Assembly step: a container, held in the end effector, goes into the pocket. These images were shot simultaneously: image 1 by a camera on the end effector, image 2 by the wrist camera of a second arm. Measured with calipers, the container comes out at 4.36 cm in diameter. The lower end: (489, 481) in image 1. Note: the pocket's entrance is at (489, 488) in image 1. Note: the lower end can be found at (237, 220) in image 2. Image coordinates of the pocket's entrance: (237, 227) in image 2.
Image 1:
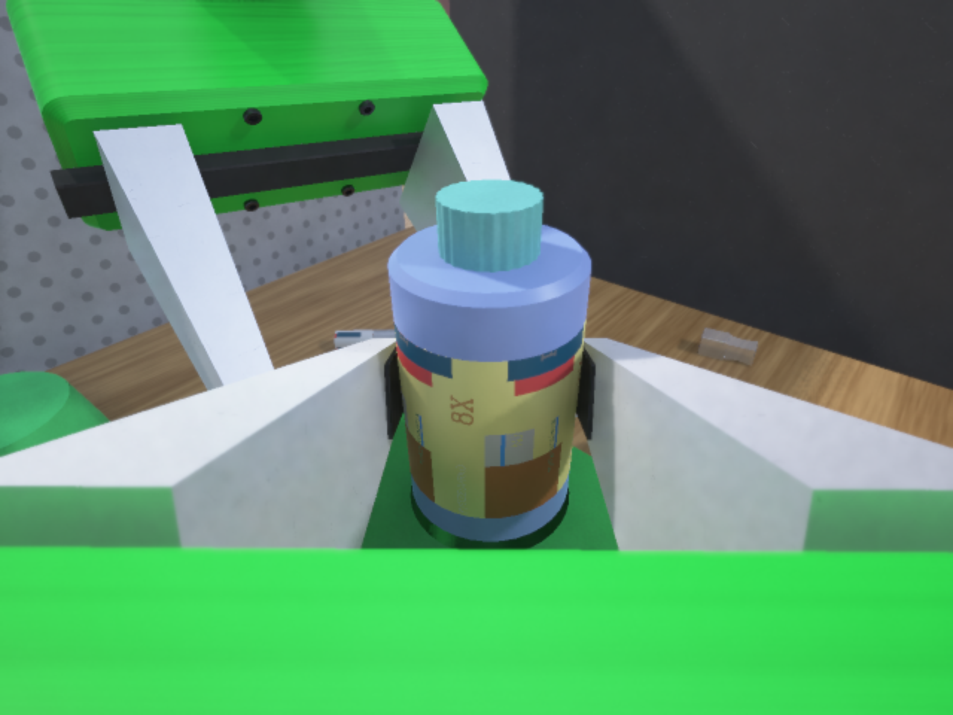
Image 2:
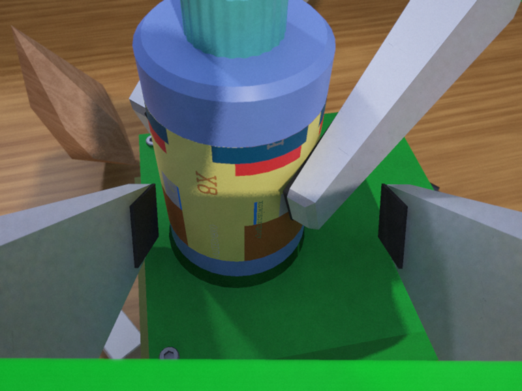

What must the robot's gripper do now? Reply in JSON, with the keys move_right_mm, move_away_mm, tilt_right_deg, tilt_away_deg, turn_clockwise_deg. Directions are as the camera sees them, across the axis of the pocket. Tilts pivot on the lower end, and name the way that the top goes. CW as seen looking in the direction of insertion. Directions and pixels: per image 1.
{"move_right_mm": 0.0, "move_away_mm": 0.4, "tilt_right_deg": 0, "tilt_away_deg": 0, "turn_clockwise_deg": 0}
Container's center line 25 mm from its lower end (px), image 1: (489, 413)
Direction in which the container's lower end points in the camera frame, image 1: [0.01, 0.83, 0.55]
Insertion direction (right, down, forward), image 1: [0.01, 0.84, 0.55]
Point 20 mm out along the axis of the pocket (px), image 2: (236, 189)
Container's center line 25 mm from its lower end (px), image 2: (237, 170)
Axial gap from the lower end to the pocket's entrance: 3.2 mm
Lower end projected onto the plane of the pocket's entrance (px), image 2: (237, 226)
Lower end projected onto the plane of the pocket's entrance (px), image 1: (489, 489)
